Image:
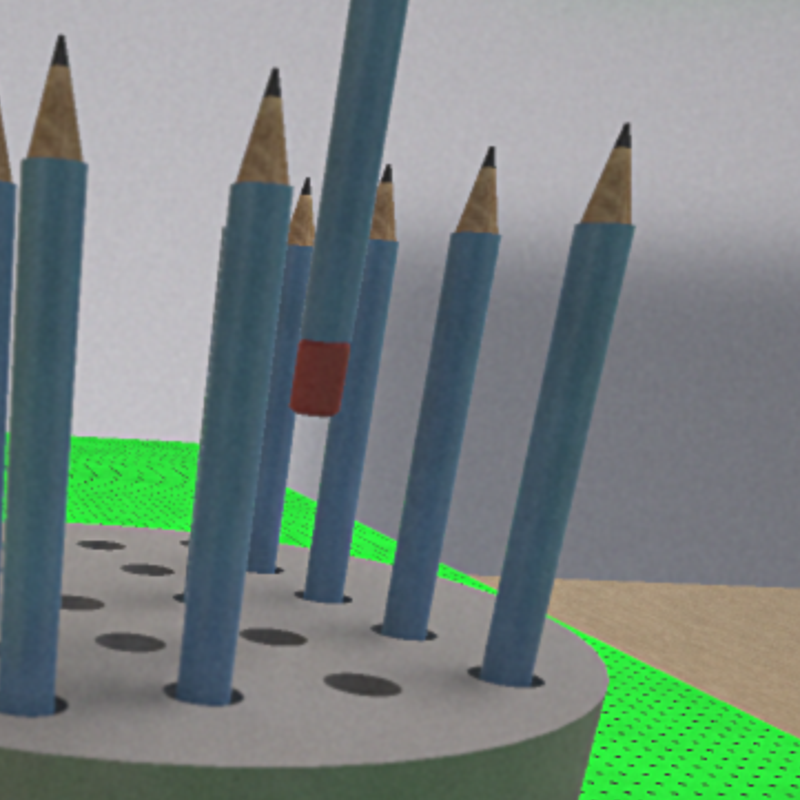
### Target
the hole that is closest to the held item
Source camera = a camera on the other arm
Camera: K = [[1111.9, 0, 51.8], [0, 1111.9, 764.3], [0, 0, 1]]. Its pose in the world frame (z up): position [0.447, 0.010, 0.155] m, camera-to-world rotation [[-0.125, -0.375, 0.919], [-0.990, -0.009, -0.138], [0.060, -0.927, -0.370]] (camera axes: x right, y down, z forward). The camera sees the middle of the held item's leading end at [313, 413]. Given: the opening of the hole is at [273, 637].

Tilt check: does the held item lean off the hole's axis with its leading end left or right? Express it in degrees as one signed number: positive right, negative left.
-1.1
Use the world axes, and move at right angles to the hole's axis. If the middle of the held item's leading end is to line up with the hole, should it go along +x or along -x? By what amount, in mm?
+x, 6.2 mm
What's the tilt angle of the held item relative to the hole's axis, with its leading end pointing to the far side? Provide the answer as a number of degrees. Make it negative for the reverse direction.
5.5
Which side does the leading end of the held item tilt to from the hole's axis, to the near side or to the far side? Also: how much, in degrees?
far side, 5.5 degrees
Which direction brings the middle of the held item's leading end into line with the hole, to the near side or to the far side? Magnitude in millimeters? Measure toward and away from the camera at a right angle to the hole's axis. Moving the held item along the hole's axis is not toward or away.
far side, 5.9 mm
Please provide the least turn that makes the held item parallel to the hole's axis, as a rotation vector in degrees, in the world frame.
[1, 6, 0]
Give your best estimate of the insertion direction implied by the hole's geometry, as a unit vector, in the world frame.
[0.00, 0.00, -1.00]
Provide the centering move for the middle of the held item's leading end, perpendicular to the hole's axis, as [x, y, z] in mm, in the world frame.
[6.2, -0.1, 0.0]
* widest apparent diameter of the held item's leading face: 41 px
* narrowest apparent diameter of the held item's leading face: 7 px
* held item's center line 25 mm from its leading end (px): [333, 287]
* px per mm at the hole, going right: 4.3
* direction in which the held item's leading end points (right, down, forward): [-0.06, 0.89, 0.46]
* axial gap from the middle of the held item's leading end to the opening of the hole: 51.1 mm
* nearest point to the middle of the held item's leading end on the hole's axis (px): [304, 411]
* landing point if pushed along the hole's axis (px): [281, 644]
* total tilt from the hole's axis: 5.6 degrees
